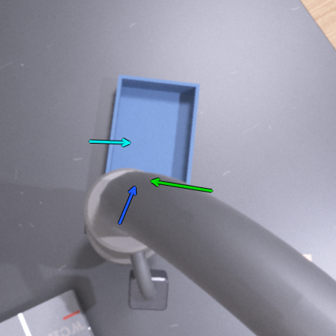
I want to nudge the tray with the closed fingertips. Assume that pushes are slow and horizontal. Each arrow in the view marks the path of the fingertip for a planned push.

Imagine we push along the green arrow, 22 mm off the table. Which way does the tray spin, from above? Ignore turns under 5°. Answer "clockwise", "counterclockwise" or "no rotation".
clockwise
